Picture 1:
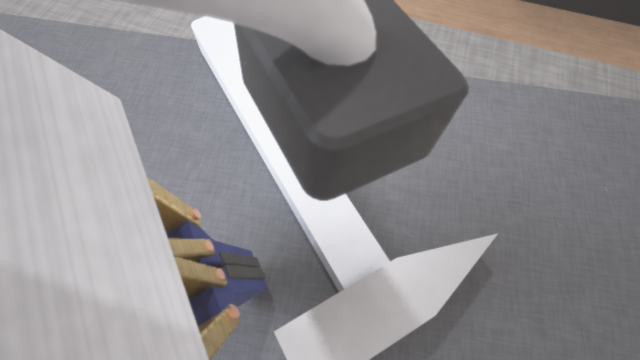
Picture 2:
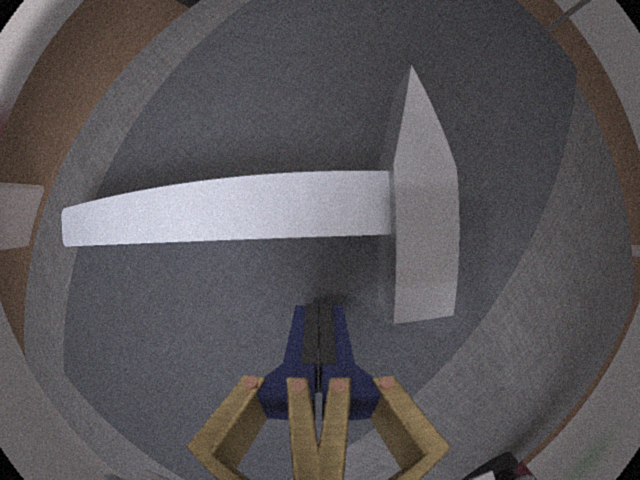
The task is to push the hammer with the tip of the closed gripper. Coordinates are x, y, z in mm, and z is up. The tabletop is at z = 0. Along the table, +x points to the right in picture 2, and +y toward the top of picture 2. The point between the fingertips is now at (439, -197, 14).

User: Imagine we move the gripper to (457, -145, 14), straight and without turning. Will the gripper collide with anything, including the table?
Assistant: Yes.

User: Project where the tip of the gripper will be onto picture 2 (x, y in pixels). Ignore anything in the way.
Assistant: (360, 210)

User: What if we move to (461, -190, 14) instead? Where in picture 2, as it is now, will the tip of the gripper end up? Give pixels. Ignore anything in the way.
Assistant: (367, 309)
